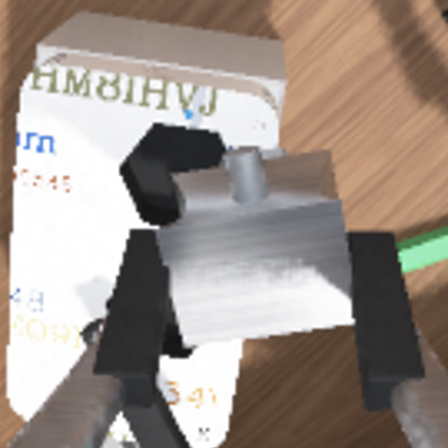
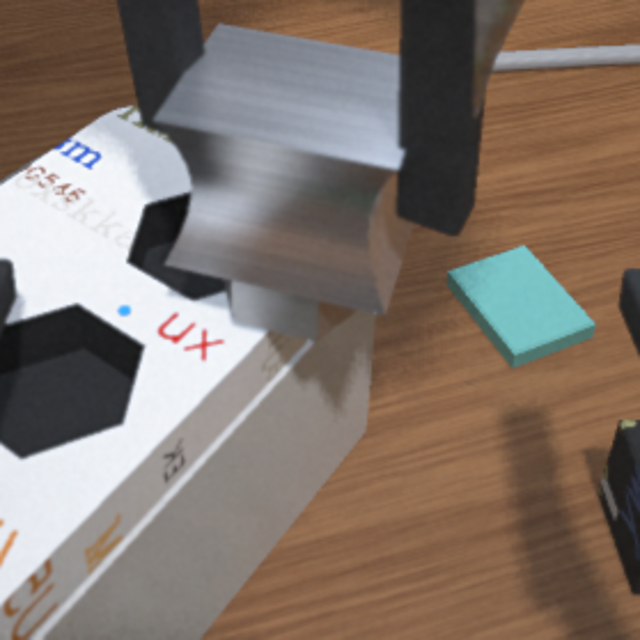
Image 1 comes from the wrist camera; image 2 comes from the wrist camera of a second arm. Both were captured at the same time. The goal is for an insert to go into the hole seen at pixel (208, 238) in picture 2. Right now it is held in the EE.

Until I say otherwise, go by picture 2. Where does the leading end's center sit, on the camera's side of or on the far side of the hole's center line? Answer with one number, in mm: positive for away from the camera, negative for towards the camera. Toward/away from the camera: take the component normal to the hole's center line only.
-11.3
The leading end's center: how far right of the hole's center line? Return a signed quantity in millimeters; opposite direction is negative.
13.4
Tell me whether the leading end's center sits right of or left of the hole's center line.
right
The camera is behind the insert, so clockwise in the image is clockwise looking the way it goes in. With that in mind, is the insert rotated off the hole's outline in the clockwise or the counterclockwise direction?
It's rotated off in the counterclockwise direction.
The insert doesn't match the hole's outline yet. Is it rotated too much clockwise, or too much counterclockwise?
It's rotated too much counterclockwise.
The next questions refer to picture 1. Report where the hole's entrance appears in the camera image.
(179, 179)
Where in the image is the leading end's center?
(261, 197)
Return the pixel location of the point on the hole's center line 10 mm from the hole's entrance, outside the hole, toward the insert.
(174, 197)
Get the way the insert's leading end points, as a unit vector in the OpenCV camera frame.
[0.04, -0.26, 0.96]
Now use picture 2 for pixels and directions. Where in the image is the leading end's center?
(296, 281)
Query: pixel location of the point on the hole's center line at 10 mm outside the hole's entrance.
(206, 190)
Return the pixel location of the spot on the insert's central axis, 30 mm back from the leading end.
(299, 120)
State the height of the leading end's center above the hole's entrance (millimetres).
1.8 mm
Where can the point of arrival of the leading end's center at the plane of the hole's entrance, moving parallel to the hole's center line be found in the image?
(296, 290)
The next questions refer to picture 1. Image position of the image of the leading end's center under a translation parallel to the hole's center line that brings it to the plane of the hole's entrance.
(261, 194)
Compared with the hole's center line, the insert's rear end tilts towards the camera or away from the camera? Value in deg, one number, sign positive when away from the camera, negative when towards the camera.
0
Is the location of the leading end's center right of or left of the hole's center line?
right
